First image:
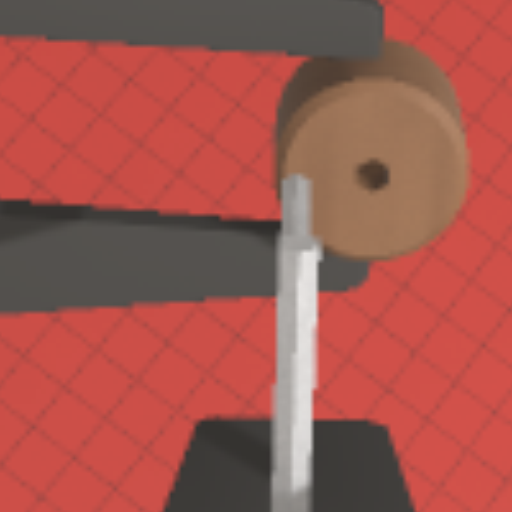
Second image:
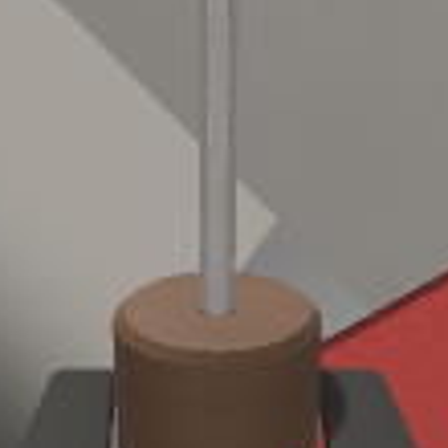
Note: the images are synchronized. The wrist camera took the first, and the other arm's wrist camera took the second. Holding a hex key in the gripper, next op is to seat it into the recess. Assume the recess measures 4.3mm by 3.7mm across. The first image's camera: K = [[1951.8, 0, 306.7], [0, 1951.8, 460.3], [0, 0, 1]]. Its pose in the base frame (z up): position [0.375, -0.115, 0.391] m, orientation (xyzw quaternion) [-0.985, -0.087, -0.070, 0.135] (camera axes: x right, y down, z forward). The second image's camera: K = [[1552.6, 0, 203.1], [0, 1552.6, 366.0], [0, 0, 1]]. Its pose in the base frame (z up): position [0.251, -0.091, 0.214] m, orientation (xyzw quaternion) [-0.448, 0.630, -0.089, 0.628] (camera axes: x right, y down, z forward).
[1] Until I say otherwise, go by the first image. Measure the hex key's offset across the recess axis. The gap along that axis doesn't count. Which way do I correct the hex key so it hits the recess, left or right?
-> right
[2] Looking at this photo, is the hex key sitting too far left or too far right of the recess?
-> It's sitting too far left.
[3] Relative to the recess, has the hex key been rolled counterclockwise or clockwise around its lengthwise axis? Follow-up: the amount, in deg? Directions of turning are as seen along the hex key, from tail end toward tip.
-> Hard to tell from this view: probably between 26° clockwise and 13° counterclockwise. I'd look again from closer, or from another side.
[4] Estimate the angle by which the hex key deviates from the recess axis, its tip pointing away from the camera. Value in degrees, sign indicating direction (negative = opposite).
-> 0
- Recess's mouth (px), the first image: (372, 175)
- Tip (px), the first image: (295, 187)
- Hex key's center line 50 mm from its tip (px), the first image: (292, 398)
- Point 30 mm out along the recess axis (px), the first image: (380, 288)
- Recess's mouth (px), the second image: (216, 308)
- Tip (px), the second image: (216, 309)
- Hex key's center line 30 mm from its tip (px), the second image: (218, 20)
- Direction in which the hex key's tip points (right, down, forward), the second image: [0.00, 0.89, 0.46]
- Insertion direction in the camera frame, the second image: [0.00, 0.89, 0.46]
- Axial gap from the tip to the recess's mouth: 4 mm
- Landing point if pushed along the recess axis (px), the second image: (216, 345)
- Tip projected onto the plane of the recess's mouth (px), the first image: (295, 173)
